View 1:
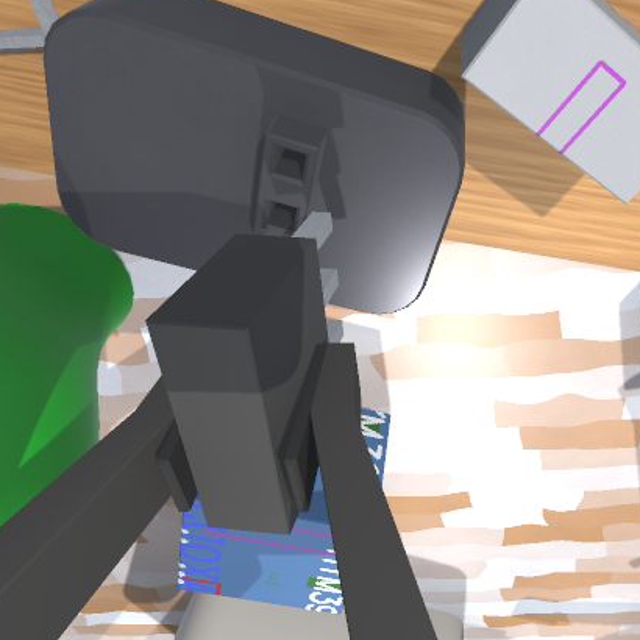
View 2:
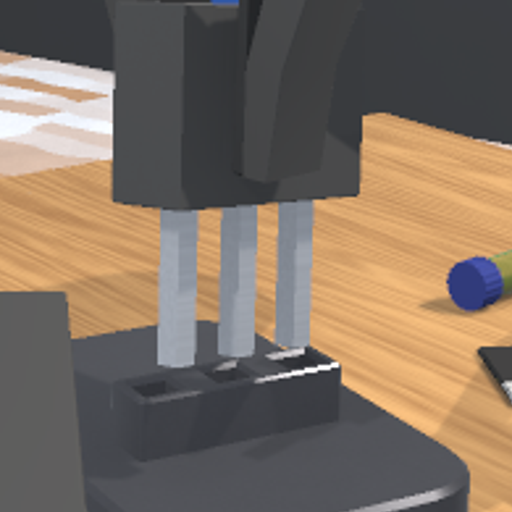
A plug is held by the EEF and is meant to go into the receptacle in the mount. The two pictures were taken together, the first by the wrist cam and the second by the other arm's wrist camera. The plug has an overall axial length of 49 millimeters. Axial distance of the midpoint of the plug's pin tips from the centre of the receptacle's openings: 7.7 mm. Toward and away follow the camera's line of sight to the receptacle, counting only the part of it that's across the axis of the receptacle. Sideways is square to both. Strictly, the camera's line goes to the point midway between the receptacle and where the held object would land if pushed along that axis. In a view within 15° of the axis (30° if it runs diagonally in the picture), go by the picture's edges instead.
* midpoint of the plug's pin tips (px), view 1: [329, 276]
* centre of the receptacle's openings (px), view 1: [280, 217]
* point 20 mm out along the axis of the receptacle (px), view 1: [254, 274]
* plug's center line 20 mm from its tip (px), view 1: [296, 328]
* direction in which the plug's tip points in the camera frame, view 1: [0.11, -0.52, 0.84]
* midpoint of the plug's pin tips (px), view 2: [235, 354]
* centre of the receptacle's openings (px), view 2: [228, 371]
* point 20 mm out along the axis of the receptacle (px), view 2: [228, 243]
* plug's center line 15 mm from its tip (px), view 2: [238, 249]
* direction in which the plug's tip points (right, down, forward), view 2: [-0.03, 0.99, 0.12]
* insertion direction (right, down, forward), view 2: [-0.01, 0.96, 0.29]
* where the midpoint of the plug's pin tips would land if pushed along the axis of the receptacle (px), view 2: [235, 405]
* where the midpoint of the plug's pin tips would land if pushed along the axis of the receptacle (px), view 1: [335, 255]
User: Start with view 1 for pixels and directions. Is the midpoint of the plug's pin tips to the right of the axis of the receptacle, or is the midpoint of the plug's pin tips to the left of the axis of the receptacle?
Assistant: right
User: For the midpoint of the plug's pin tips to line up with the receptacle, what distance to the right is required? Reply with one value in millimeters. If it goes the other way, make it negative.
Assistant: -13.0
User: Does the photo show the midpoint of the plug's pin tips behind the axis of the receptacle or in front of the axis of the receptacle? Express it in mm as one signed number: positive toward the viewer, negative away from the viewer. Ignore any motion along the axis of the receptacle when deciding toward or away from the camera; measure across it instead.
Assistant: -3.9
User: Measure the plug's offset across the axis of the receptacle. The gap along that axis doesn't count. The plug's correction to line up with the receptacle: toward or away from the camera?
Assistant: Toward
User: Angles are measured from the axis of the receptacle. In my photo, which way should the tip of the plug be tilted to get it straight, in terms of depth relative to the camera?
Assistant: Toward the camera
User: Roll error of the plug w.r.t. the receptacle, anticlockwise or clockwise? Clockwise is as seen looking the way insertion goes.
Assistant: anticlockwise
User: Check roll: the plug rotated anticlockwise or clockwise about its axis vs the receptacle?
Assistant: anticlockwise
